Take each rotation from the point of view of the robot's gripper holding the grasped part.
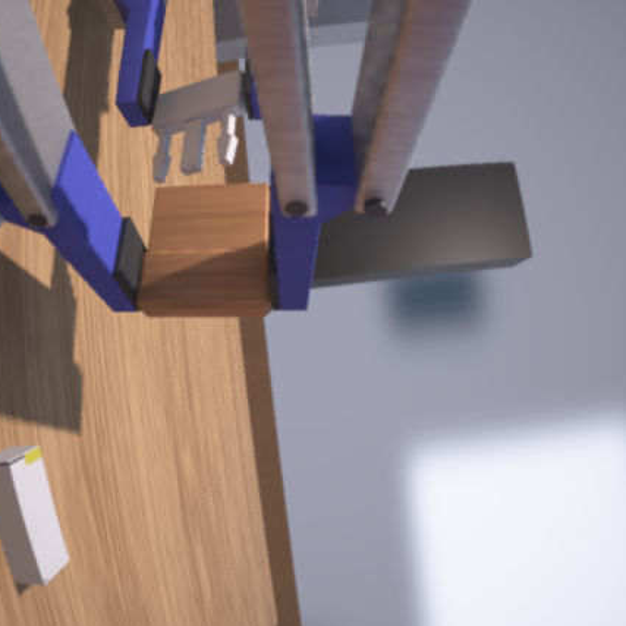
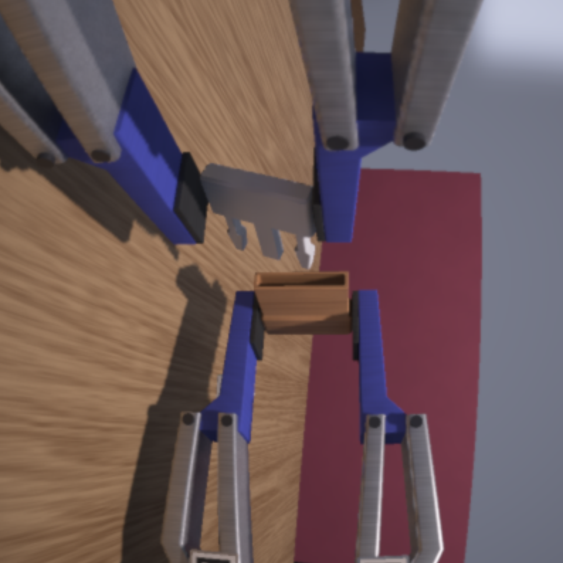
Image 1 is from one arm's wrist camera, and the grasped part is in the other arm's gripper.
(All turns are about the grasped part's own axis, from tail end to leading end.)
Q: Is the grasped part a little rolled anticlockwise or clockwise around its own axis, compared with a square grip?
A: Clockwise
